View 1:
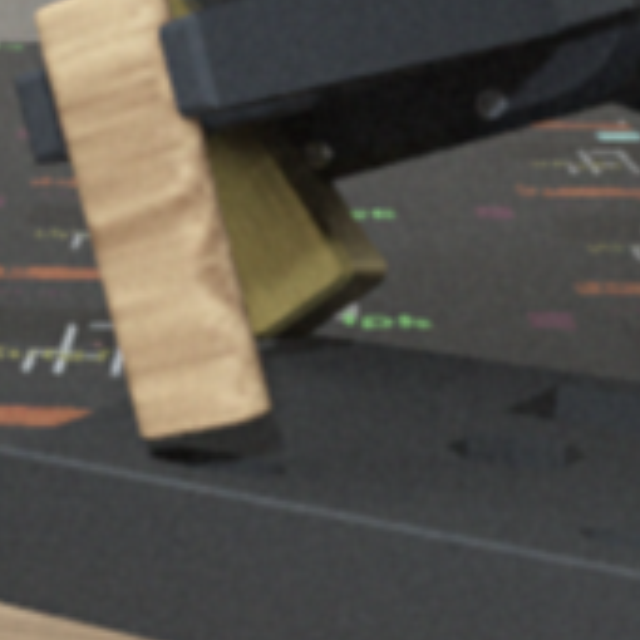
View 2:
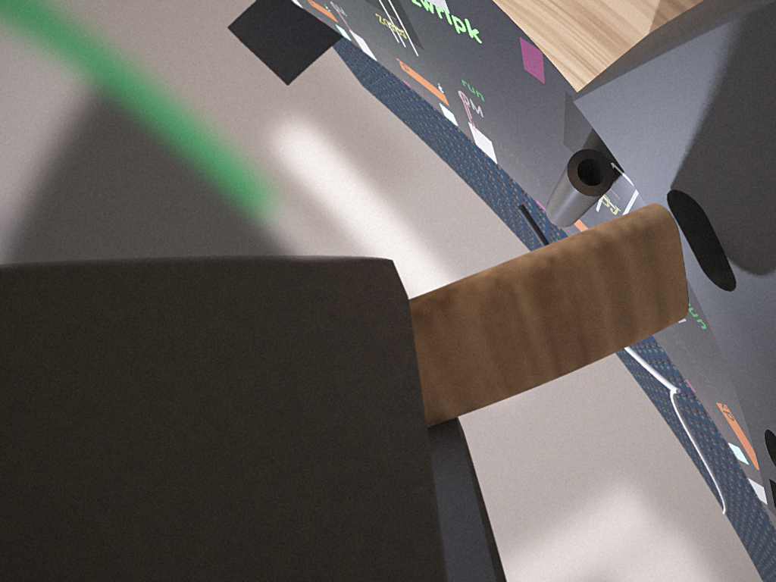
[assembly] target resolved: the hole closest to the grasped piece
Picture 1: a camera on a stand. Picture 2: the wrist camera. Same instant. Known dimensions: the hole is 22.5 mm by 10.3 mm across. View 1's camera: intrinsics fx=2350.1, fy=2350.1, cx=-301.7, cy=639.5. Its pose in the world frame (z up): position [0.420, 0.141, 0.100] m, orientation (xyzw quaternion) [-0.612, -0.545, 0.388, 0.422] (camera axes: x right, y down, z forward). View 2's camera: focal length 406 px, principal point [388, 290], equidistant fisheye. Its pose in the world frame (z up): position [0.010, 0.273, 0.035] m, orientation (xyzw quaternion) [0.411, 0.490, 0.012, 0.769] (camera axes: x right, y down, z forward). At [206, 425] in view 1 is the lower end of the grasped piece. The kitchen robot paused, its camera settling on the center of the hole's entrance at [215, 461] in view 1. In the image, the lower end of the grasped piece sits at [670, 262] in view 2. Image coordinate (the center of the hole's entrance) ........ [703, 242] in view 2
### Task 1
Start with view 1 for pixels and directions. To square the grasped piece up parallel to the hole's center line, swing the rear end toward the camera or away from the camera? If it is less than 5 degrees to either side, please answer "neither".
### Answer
Toward
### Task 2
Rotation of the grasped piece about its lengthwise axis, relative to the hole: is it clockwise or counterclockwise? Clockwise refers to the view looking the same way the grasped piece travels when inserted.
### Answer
Clockwise
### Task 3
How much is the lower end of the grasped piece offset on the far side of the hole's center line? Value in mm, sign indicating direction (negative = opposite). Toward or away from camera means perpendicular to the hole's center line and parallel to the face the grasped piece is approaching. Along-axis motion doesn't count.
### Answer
-3
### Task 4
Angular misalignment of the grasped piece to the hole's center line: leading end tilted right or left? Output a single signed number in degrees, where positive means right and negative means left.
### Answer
17
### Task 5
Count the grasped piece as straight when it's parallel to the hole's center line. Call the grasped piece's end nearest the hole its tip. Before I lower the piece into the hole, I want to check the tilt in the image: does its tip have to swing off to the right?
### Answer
No
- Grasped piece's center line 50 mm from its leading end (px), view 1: [125, 106]
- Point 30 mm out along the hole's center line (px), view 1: [227, 270]
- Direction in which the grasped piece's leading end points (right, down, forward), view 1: [0.27, 0.95, 0.12]
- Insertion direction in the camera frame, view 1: [0.02, 0.94, 0.34]
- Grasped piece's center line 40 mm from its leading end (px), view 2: [464, 348]
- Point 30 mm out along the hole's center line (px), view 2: [583, 358]
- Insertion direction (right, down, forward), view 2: [0.74, -0.64, -0.18]
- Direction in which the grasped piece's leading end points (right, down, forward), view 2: [0.92, -0.36, -0.13]
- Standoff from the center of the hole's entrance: 6 mm
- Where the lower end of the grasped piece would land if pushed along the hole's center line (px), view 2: [692, 239]
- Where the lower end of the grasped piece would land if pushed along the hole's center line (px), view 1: [204, 465]
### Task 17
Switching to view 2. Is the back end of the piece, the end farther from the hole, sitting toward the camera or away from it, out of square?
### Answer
Toward the camera
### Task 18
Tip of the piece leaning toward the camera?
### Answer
No
